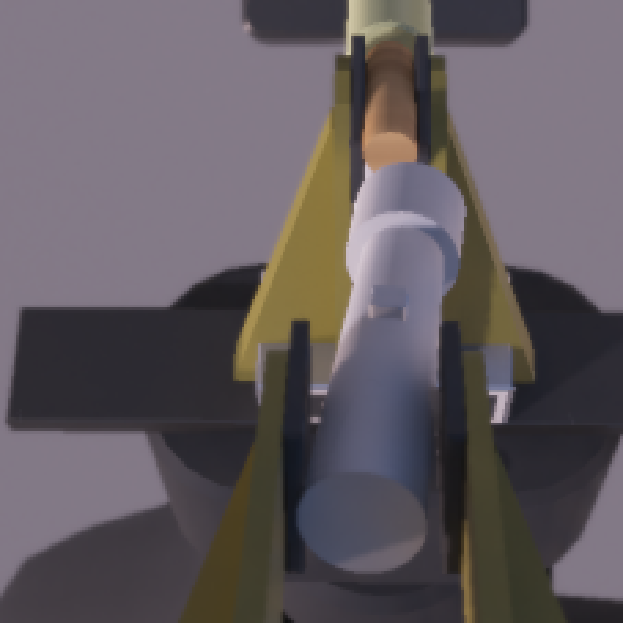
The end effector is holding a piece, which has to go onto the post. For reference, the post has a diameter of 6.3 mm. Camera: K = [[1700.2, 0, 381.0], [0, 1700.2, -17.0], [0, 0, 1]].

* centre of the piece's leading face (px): [410, 207]
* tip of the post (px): [390, 155]
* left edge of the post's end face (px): [363, 155]
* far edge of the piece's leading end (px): [411, 253]
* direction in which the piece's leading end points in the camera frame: [0.10, -0.42, 0.90]
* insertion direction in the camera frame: [0.00, -0.42, 0.91]
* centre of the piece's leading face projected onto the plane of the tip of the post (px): [409, 163]
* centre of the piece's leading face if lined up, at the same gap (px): [390, 199]
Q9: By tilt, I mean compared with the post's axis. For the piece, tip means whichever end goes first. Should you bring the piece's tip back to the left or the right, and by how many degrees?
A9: The left, 6°
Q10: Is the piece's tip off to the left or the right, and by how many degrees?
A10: The right, 6°
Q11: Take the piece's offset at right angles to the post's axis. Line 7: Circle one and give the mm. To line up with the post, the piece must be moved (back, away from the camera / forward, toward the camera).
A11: Forward, toward the camera, 1.2 mm
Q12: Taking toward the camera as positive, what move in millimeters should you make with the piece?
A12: 1.2 mm
